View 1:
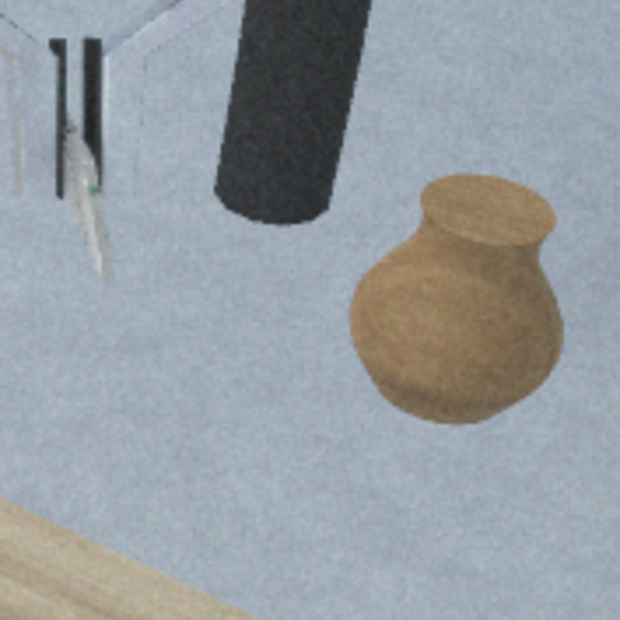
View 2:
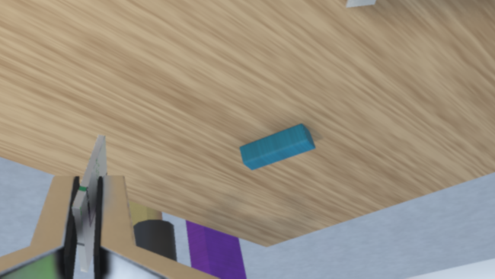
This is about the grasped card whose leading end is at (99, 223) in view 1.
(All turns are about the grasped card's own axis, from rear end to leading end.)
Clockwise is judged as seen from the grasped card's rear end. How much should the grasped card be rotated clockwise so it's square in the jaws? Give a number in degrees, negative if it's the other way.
-14

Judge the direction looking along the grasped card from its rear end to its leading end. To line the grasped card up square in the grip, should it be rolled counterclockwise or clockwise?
counterclockwise

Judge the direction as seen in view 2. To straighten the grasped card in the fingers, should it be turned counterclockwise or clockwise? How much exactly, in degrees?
counterclockwise, 14°
